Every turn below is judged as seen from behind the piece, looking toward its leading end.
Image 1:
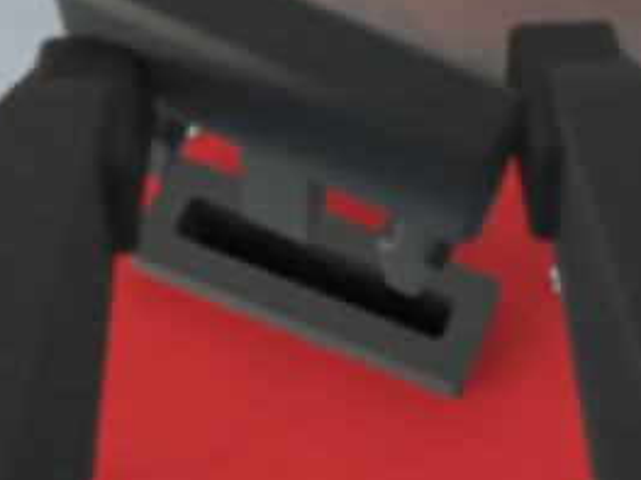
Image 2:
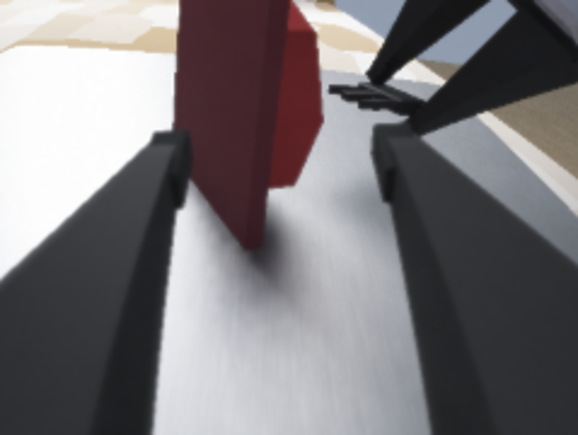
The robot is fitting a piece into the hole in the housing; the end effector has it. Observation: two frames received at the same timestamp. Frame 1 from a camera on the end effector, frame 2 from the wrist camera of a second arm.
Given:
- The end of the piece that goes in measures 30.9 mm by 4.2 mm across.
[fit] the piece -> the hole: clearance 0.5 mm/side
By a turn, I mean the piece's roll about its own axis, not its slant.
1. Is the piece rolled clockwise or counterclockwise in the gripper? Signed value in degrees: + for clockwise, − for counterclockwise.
27
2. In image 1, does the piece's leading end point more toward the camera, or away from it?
away
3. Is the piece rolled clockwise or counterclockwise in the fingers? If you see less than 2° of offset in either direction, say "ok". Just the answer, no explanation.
clockwise
